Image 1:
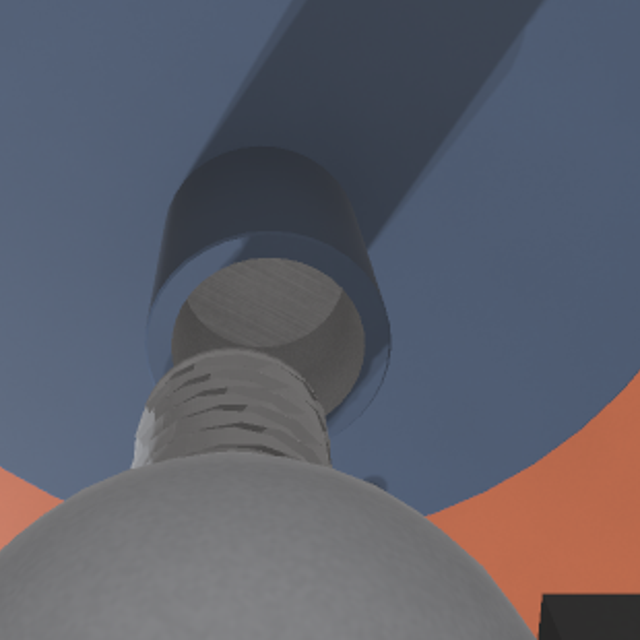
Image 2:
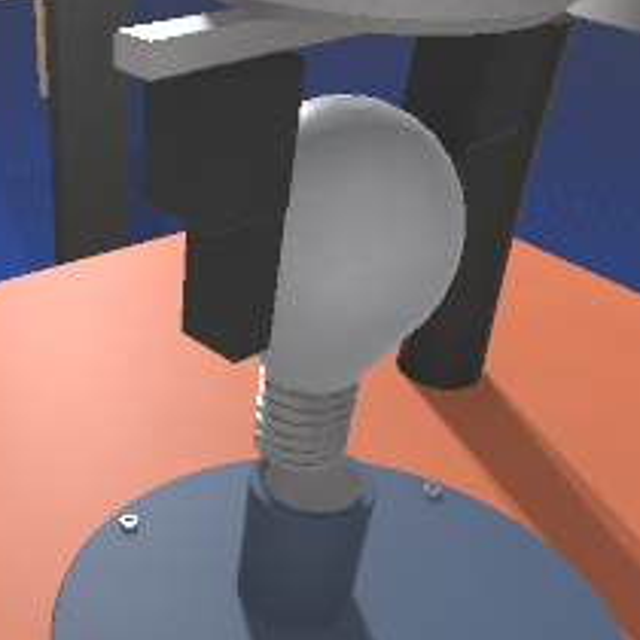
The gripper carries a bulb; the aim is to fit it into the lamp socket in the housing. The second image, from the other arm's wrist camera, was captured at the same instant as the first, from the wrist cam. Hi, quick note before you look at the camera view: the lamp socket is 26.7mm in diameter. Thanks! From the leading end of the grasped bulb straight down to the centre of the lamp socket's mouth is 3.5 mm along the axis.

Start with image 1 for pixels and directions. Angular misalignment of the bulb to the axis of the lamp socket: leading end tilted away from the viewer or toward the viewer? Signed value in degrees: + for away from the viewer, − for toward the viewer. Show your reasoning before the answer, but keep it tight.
If it were straight, the bulb would be seen about 32° from end-on
It's seen about 32° from end-on
Its tail end leans 32 - 32 = 0°
Final answer: 0
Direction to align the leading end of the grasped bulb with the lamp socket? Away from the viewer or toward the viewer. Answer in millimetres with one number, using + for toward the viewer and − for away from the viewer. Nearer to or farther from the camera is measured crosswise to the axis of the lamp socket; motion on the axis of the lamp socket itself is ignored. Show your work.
Image 1: leading end at [232, 427], lamp socket at [268, 347]
Image 2: leading end at [298, 445], lamp socket at [312, 480]
Let g be the gap along the axis, d the offset away from image 1's camera, and s the offset to the right in image 1
s ≈ -5.2 mm
In image 1 it looks 10.4 mm out along the axis: 0.46 g + 0.89 d + 0.03 s = 10.4
In image 2 it looks 8.8 mm out along the axis: 0.8 g + 0.34 d - 0.5 s = 8.8
Solving: g = 3.5 mm, d = 10.1 mm
Final answer: +10.1
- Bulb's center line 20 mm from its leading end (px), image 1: [232, 518]
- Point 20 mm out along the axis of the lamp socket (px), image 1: [273, 426]
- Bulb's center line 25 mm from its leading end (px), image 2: [311, 366]
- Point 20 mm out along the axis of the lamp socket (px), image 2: [323, 418]
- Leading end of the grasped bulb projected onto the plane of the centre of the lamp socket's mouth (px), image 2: [297, 455]
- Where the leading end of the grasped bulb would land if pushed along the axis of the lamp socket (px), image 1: [232, 414]
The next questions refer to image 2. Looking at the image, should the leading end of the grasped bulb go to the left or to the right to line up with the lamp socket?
Right
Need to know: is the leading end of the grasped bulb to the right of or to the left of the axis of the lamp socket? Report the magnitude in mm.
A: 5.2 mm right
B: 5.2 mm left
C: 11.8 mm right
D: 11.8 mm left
B
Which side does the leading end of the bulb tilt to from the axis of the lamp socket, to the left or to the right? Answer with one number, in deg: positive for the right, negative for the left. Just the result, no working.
0
